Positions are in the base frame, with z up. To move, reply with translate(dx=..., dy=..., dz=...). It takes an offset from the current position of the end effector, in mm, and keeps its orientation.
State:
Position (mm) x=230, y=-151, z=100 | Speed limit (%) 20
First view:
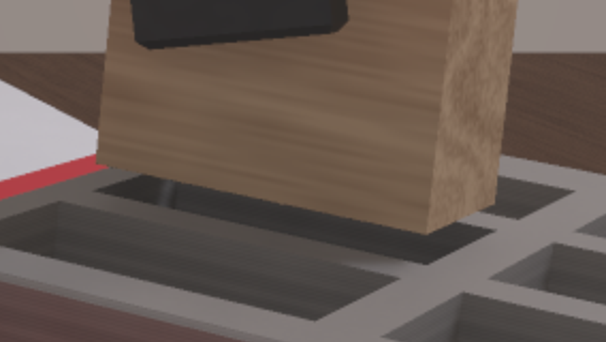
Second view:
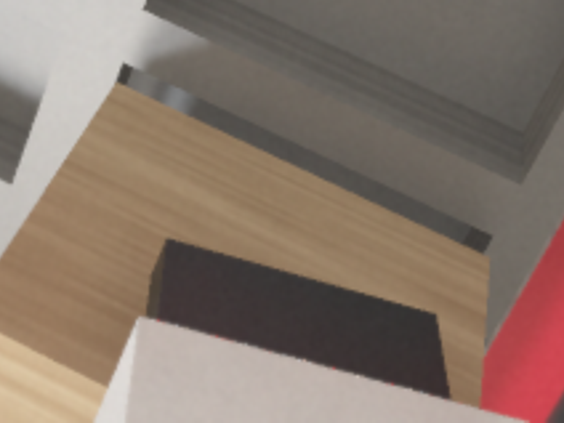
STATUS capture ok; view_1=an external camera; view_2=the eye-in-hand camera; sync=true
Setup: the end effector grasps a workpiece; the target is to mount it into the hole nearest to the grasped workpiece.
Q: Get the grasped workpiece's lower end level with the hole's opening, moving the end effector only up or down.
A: translate(dx=0, dy=0, dz=-3)

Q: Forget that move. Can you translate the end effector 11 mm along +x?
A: translate(dx=11, dy=0, dz=0)
